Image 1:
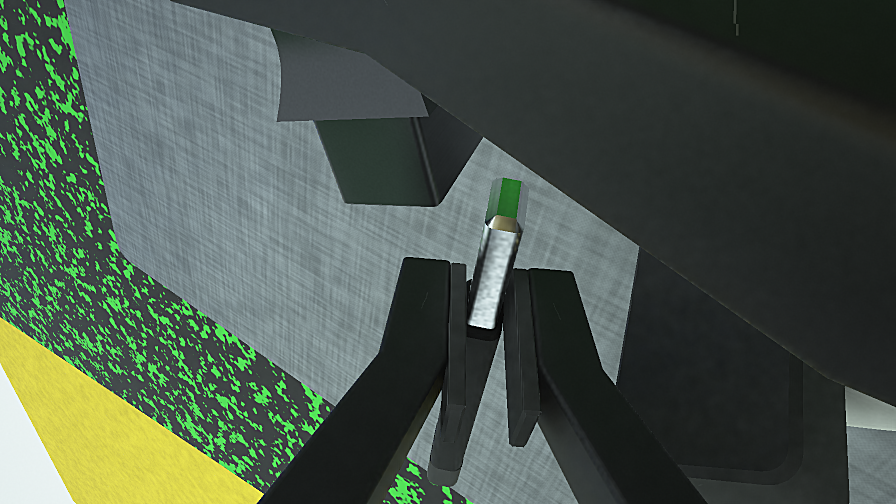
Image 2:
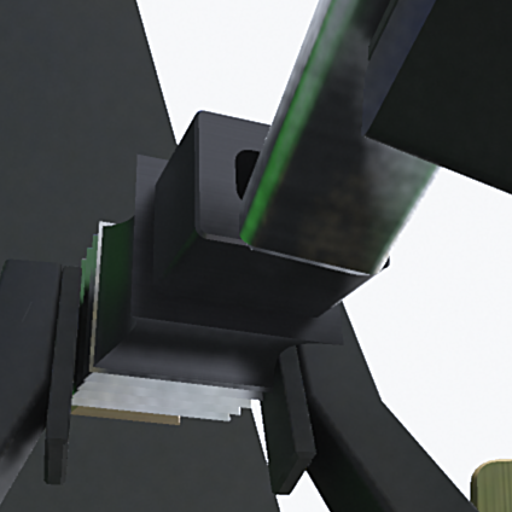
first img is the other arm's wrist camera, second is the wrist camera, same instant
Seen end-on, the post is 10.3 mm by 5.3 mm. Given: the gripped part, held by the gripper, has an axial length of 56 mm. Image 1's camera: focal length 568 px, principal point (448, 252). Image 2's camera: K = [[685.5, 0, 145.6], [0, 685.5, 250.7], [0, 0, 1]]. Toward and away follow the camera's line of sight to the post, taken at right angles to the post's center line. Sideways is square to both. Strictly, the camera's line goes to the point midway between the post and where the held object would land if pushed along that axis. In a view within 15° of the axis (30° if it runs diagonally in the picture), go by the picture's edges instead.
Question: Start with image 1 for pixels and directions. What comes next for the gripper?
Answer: Tilt the gripped part's tail end 19° right and 9° to the near side, pivoting on its leading end. Roll it 10° counterclockwise, as seen from its tail end. Move the gripped part 12 mm right. Then slide it straight on.
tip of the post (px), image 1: (509, 197)
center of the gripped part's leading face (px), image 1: (418, 167)
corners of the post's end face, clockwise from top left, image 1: (502, 177), (521, 180), (516, 219), (496, 215)
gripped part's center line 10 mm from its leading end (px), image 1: (398, 94)
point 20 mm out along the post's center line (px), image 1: (542, 60)
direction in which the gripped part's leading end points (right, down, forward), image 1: [0.20, 0.78, 0.59]
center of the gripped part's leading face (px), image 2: (293, 186)
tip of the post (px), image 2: (302, 249)
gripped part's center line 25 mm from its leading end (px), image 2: (196, 294)
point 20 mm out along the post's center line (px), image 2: (225, 409)
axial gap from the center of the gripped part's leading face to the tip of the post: 3 mm
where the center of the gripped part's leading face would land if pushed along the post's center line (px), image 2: (305, 159)
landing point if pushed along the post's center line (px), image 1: (416, 184)

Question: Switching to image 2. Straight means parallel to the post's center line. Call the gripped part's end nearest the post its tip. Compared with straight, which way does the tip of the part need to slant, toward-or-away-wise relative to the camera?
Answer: Away from the camera

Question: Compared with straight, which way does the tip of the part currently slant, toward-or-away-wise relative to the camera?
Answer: Toward the camera
